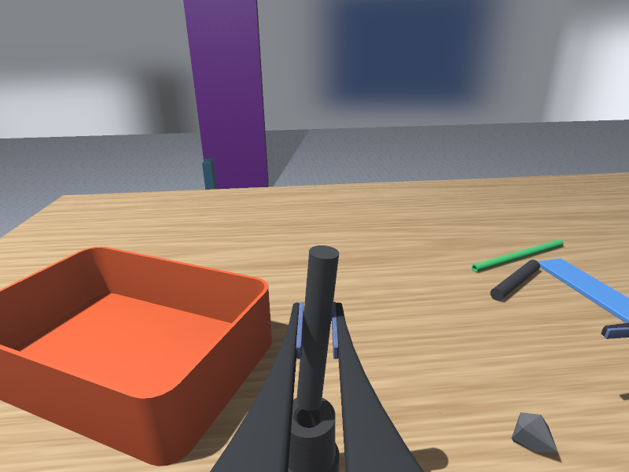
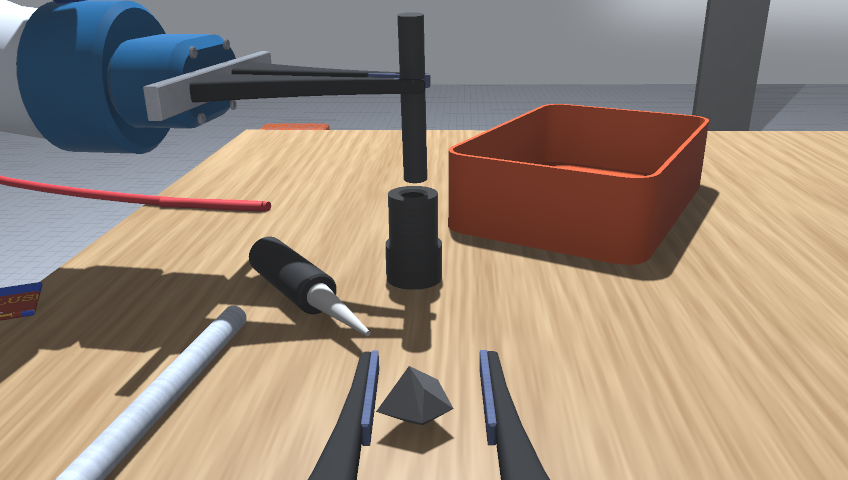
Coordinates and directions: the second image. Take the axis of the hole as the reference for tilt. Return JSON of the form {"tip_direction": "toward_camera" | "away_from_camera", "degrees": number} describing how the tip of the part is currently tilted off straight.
{"tip_direction": "away_from_camera", "degrees": 5.4}

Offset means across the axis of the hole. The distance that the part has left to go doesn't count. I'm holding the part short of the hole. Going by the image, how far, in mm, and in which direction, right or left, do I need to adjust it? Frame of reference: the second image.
1.4 mm, left

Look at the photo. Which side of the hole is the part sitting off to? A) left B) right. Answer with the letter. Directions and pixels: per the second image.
B

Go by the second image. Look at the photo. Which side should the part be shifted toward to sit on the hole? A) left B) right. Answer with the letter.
A
